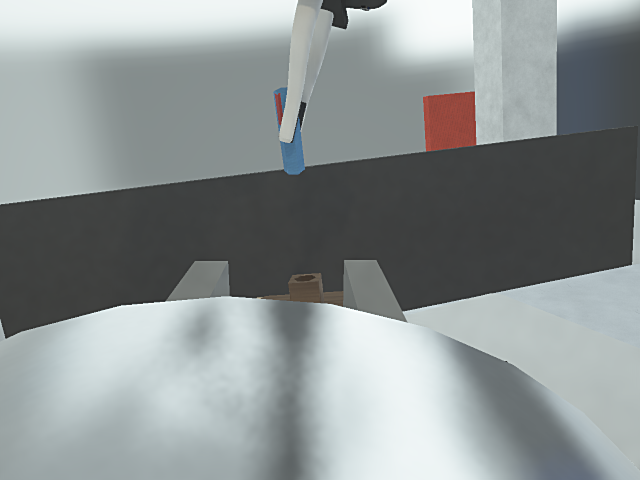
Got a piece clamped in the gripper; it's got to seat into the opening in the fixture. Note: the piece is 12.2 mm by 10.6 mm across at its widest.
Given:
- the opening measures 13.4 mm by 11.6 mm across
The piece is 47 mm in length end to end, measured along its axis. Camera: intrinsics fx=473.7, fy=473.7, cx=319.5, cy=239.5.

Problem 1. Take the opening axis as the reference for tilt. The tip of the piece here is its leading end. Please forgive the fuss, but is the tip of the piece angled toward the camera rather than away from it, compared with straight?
No
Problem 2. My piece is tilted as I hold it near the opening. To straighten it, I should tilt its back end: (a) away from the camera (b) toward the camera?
a
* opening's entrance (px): [304, 278]
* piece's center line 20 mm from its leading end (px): [290, 138]
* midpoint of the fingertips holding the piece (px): [288, 141]
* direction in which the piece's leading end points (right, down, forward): [0.08, 0.82, 0.57]
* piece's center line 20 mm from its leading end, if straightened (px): [290, 136]
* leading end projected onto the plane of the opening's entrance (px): [307, 278]
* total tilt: 22°
